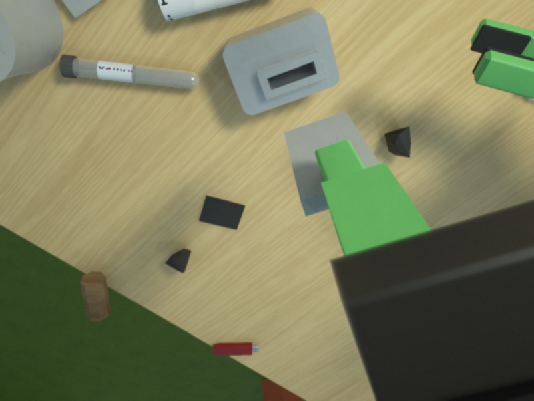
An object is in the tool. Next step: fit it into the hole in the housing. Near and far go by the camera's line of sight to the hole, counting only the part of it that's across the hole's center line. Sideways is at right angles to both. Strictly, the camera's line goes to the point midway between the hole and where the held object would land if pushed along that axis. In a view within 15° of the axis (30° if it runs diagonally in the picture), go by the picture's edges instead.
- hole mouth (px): (291, 76)
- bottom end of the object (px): (316, 128)
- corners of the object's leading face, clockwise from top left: (283, 132), (345, 111), (349, 124), (288, 145)
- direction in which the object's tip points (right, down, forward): [-0.05, -0.53, 0.85]
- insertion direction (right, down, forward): [-0.06, -0.53, 0.85]
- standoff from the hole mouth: 7.18 cm
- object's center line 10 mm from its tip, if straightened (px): (320, 137)
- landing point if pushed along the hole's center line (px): (297, 83)
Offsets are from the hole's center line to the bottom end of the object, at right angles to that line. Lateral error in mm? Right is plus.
1.2 mm
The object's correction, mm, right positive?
-1.2 mm
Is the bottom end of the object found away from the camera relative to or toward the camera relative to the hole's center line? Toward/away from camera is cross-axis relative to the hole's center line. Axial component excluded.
away
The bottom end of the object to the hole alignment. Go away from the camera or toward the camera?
toward
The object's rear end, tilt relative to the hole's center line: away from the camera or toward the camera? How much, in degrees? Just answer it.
0°
